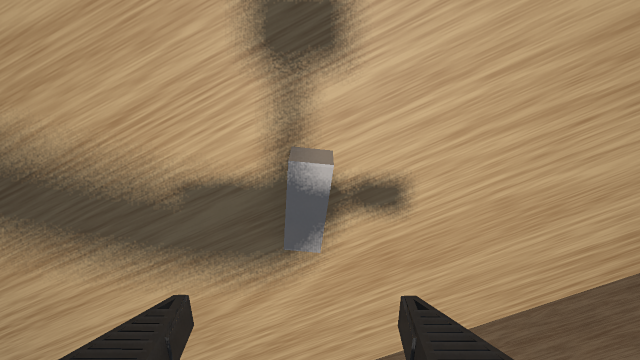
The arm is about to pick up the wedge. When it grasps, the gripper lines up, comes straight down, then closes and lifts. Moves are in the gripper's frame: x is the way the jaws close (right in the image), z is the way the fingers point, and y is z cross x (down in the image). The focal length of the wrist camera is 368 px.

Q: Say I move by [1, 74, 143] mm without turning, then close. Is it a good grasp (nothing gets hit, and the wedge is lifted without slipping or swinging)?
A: No
